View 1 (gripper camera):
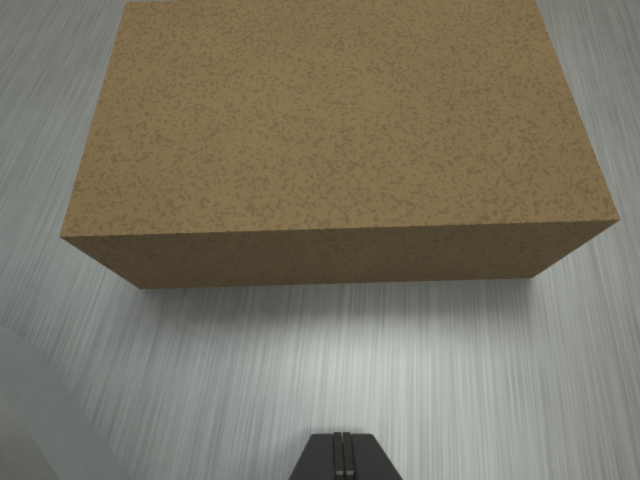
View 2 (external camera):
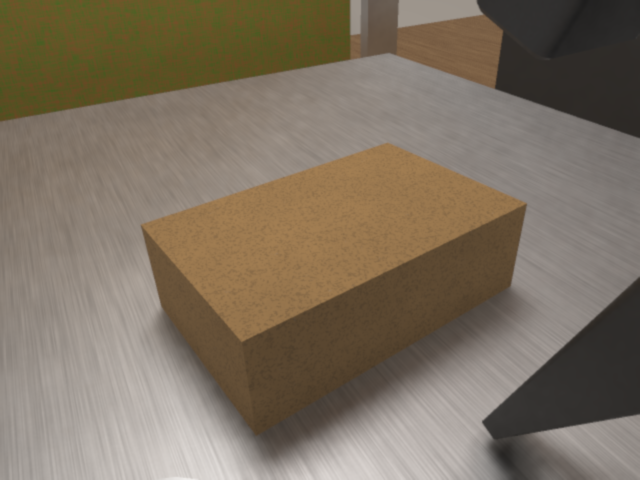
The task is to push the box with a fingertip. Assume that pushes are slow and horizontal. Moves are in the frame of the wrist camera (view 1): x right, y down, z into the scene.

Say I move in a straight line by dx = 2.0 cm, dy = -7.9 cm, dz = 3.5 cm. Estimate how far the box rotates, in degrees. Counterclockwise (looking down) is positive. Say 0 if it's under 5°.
15
